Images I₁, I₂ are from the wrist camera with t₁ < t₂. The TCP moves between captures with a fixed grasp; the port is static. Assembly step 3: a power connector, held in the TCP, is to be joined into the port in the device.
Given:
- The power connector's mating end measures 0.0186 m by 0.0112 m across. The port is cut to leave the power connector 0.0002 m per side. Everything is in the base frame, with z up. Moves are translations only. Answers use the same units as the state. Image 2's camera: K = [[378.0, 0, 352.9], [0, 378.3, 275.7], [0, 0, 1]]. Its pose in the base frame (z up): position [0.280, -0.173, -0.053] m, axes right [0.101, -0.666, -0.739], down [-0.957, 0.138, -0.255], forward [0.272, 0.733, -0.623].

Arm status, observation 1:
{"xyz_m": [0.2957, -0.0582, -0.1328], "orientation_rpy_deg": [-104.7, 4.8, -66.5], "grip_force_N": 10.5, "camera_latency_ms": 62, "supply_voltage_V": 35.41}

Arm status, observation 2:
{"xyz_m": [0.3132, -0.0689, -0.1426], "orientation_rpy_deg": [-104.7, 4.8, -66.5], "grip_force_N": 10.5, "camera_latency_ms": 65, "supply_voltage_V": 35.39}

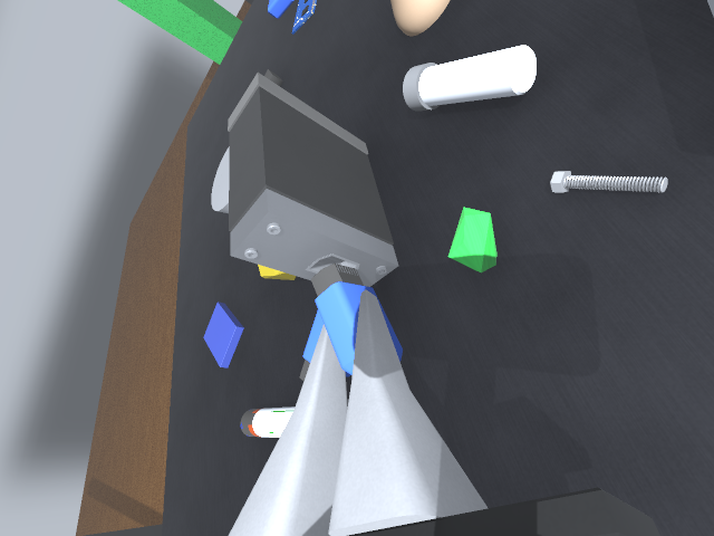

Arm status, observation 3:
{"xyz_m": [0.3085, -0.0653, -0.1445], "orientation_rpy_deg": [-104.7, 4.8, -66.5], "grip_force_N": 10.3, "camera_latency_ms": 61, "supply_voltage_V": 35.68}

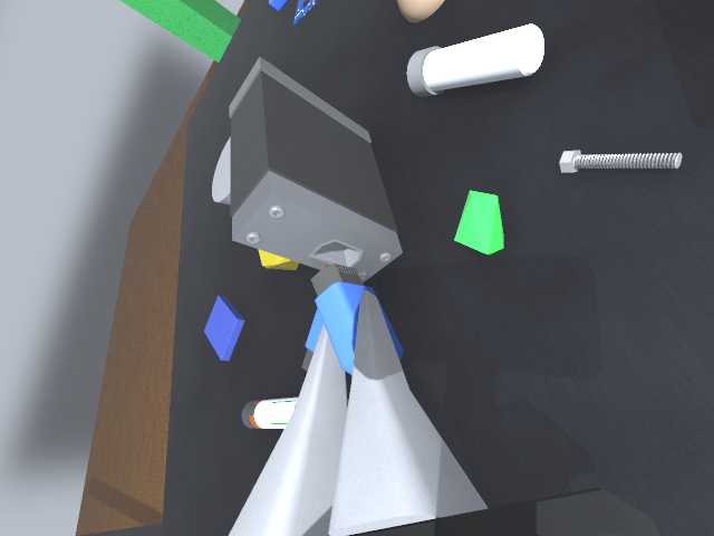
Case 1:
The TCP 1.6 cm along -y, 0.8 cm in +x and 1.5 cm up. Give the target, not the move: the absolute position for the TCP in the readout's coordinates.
[0.3165, -0.0813, -0.1295]
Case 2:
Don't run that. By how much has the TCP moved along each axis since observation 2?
[-0.0047, 0.0036, -0.0019]
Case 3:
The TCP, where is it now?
[0.3085, -0.0653, -0.1445]
